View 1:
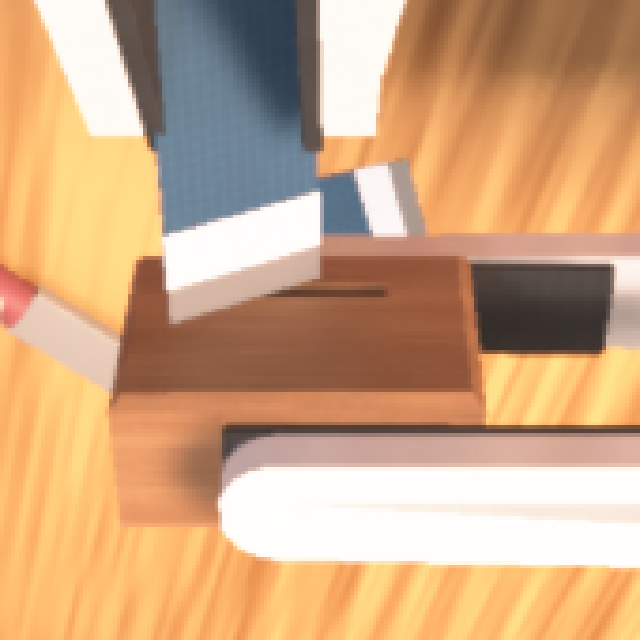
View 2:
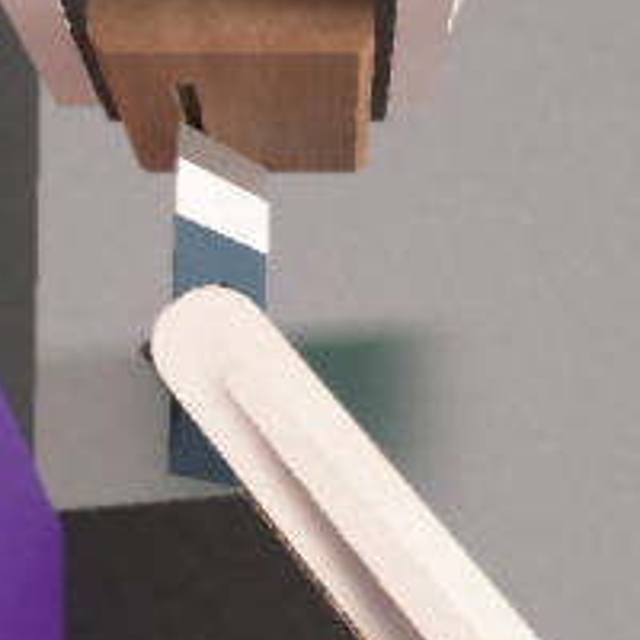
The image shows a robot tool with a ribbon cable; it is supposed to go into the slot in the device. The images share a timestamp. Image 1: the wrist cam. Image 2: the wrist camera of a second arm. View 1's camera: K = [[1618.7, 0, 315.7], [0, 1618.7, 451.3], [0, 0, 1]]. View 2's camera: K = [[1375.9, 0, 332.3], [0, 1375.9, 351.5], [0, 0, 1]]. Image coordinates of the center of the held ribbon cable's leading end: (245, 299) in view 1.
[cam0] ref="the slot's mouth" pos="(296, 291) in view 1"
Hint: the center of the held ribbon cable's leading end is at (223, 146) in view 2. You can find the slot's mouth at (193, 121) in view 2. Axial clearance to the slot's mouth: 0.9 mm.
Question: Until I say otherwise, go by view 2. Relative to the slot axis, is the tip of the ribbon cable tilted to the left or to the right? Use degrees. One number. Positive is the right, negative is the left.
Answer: 0

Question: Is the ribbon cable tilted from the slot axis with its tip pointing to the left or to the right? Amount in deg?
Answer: 0 degrees

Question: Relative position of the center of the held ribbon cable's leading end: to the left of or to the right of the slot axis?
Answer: Right

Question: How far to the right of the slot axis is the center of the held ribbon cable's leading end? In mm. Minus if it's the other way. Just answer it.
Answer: 3

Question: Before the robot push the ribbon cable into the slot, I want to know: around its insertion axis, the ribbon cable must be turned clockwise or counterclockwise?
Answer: Clockwise

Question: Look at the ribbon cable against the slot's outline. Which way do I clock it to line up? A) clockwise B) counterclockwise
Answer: A

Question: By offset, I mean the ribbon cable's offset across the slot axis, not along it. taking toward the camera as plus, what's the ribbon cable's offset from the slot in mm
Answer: -5 mm

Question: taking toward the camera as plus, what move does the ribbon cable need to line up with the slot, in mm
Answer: +5 mm

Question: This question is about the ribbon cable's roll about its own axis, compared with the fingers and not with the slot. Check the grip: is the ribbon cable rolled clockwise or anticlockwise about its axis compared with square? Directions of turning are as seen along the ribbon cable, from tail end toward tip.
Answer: Anticlockwise
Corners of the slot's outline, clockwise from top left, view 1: (208, 286), (385, 286), (385, 296), (207, 296)
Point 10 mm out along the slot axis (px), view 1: (295, 206)
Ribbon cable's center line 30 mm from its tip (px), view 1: (234, 20)
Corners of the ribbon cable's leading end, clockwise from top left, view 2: (177, 122), (181, 121), (266, 168), (262, 169)
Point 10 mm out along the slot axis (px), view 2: (191, 211)
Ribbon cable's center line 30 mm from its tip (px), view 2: (219, 417)
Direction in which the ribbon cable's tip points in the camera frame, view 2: [0.00, -0.98, 0.21]
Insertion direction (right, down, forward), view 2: [0.00, -0.98, 0.21]
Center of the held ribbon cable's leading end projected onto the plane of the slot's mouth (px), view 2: (224, 138)
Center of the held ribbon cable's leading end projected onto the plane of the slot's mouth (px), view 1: (246, 306)

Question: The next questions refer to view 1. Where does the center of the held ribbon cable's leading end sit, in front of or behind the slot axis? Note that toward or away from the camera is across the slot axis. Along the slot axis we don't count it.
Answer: In front

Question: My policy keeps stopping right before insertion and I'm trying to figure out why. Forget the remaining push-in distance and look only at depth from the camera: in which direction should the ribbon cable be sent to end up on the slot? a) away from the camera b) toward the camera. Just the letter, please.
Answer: a

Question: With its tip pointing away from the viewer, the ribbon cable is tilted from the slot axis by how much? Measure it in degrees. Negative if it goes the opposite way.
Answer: 0
